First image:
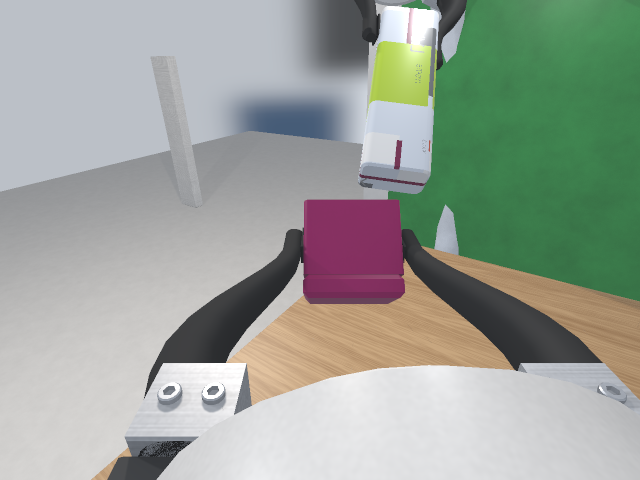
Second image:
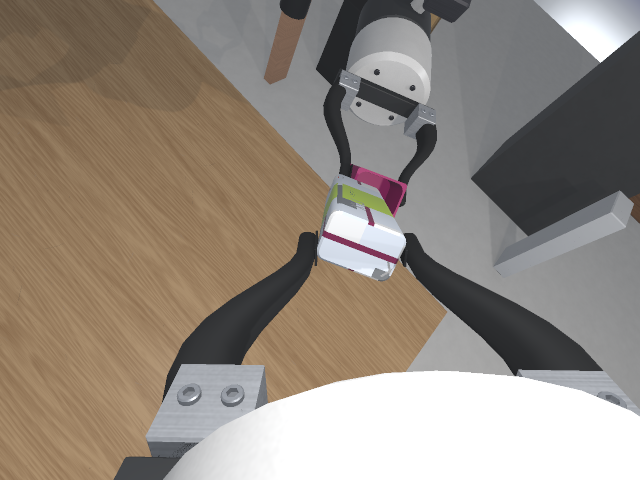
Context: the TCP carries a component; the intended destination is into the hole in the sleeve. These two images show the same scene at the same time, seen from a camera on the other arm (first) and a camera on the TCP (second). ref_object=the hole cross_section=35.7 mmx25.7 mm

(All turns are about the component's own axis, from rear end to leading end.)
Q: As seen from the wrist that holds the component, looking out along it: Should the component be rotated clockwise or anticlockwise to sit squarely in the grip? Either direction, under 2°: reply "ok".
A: Anticlockwise
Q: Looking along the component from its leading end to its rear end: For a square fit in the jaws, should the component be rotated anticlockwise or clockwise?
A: Clockwise
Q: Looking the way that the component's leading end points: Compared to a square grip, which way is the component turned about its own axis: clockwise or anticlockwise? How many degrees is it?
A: Clockwise, 20.6°
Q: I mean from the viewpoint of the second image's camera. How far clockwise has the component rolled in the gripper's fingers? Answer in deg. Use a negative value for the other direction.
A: 20.6
